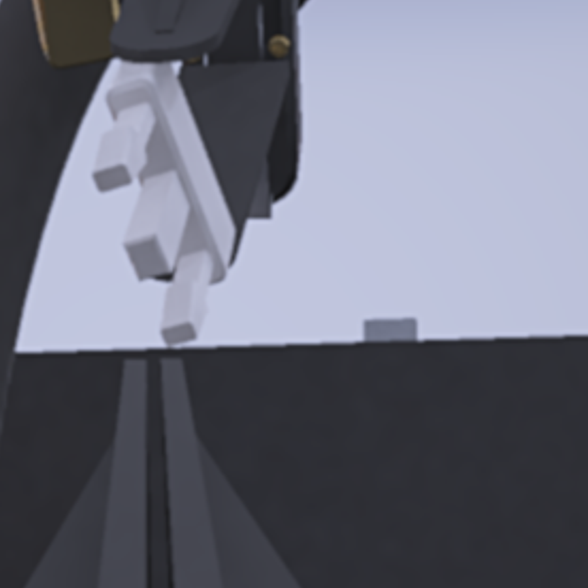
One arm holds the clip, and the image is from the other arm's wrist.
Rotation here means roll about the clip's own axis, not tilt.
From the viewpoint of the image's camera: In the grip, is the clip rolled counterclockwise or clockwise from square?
Counterclockwise
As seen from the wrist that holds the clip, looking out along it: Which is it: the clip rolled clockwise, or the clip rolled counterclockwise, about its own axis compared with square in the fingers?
Clockwise
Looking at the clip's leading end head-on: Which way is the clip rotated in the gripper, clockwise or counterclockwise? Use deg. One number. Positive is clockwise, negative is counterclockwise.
-16
